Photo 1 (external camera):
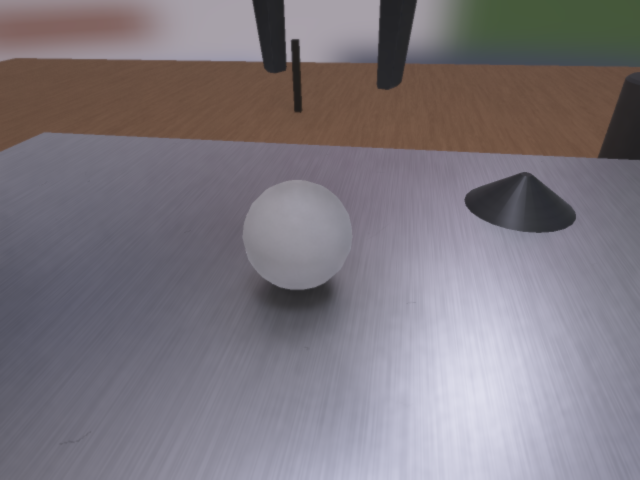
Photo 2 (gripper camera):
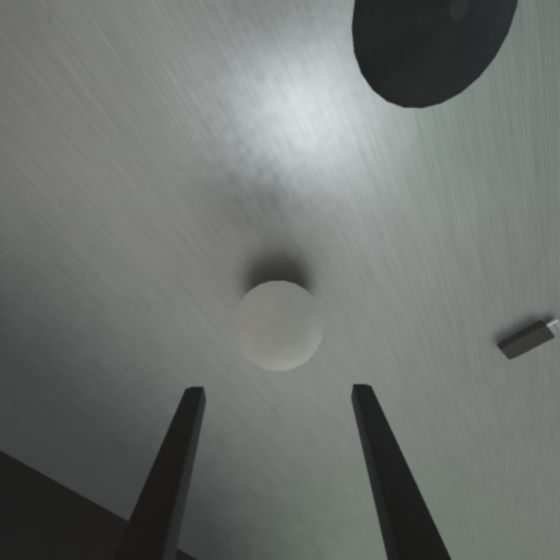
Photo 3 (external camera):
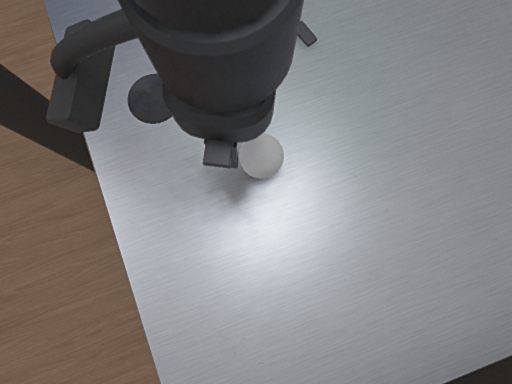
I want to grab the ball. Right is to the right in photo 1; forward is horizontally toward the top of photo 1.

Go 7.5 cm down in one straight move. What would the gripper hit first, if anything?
Nothing
